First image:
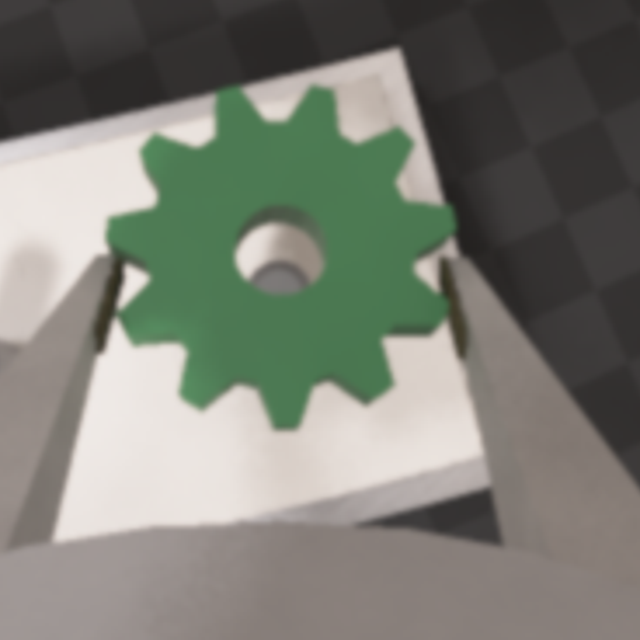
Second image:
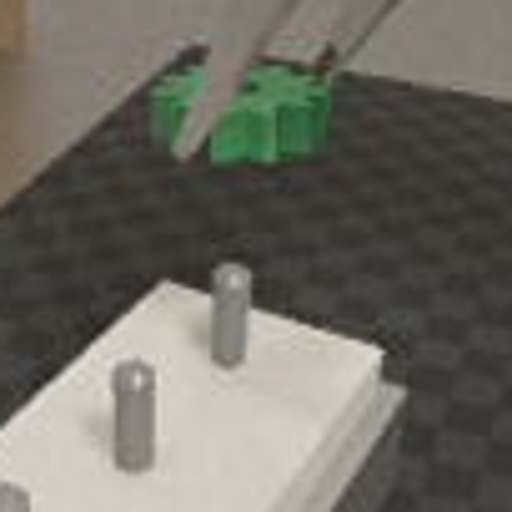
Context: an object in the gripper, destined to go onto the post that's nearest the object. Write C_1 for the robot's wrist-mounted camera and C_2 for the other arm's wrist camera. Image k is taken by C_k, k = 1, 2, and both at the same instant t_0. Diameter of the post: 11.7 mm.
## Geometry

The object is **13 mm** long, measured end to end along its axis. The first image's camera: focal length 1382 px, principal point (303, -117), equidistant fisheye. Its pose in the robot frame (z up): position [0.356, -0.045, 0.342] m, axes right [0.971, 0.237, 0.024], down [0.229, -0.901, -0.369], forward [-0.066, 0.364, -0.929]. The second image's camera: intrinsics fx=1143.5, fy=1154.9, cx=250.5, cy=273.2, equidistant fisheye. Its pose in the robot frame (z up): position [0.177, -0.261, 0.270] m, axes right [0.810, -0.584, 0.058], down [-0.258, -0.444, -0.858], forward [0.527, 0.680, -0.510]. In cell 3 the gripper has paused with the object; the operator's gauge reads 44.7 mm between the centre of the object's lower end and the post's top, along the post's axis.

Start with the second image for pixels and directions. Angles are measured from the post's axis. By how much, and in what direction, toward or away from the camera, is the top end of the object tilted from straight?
3.8° away from the camera
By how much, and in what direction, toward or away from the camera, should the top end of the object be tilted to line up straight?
3.8° toward the camera
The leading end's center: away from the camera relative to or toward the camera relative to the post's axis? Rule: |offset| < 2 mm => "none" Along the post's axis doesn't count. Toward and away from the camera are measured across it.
none
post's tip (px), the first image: (278, 291)
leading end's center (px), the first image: (278, 265)
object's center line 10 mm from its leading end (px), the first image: (280, 253)
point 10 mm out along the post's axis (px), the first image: (279, 286)
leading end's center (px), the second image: (240, 131)
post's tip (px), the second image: (232, 270)
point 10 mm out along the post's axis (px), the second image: (234, 240)
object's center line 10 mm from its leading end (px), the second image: (240, 97)
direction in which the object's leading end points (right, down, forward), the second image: [-0.02, 0.89, 0.45]
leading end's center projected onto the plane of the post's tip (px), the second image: (232, 270)
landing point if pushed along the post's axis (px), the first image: (276, 291)
